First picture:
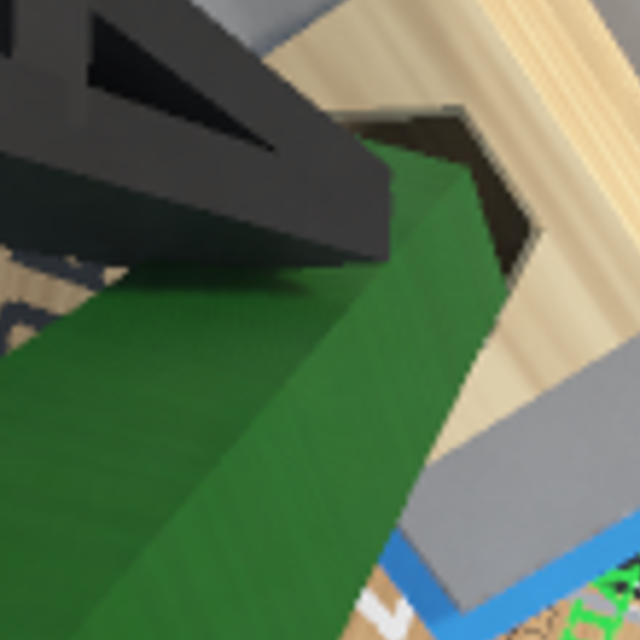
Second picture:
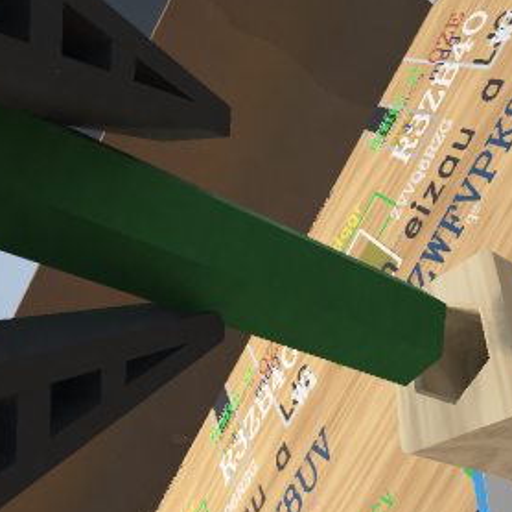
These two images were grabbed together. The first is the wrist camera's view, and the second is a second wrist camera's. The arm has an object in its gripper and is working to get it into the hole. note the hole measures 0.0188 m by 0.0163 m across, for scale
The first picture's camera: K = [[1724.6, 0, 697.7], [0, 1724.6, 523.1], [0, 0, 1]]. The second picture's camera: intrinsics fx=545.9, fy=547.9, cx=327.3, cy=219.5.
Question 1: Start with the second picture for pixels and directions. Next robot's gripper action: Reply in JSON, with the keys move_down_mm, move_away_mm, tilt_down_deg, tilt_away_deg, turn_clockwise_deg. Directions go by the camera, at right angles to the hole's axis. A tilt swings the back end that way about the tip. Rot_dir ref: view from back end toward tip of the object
{"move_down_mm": 0.1, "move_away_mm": 0.1, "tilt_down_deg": 0, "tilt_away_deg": 0, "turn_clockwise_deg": -17}
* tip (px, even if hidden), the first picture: (382, 258)
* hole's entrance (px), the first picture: (403, 233)
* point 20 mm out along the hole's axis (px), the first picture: (349, 295)
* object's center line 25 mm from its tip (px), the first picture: (301, 351)
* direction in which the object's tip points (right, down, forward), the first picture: [0.01, -0.35, 0.94]
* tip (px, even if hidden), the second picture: (415, 336)
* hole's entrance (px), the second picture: (446, 349)
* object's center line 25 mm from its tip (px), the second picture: (298, 289)
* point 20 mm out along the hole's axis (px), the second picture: (363, 316)
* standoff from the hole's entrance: 8.1 mm
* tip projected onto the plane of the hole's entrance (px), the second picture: (447, 348)
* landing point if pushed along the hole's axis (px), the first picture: (402, 235)
